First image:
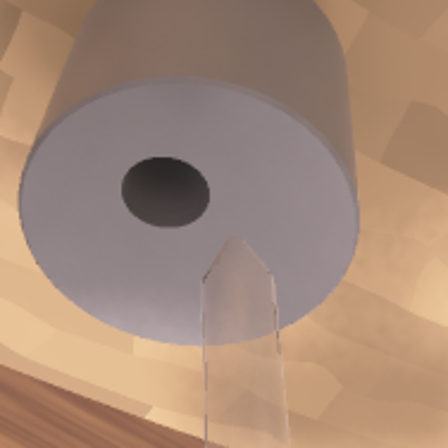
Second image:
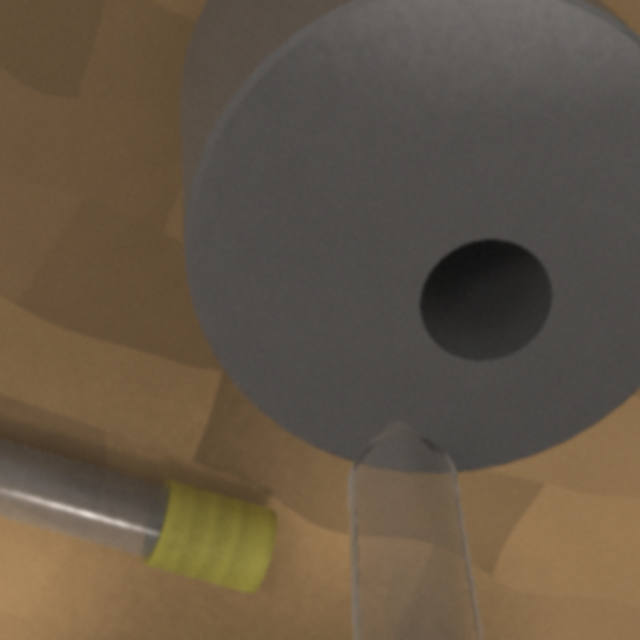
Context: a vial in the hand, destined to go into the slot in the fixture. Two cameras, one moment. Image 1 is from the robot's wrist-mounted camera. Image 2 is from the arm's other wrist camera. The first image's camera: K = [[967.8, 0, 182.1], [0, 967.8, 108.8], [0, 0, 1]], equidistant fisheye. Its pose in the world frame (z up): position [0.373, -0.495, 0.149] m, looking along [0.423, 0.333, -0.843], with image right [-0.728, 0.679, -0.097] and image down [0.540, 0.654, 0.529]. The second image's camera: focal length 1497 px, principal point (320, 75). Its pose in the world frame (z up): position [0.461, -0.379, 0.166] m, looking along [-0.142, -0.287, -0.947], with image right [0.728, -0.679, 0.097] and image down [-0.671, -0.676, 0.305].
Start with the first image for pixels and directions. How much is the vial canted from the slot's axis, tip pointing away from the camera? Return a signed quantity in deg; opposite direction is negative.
-1
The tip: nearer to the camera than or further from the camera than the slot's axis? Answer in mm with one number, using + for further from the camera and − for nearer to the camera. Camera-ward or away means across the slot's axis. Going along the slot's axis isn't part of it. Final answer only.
-5.4
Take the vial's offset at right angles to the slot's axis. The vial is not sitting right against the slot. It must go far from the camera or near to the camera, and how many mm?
Far from the camera, by 5.4 mm.
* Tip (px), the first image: (235, 242)
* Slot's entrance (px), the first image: (165, 193)
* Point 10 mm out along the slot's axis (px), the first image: (157, 238)
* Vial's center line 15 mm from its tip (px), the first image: (240, 329)
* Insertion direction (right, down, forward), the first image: [0.10, -0.53, 0.84]
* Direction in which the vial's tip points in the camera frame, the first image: [0.00, -0.55, 0.83]
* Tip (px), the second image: (397, 433)
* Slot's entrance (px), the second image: (486, 300)
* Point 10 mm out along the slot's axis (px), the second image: (509, 352)
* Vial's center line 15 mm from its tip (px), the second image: (407, 535)
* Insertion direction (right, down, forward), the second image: [-0.10, -0.31, 0.95]
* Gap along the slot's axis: 15.0 mm
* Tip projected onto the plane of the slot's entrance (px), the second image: (374, 348)
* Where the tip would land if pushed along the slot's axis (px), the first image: (241, 172)
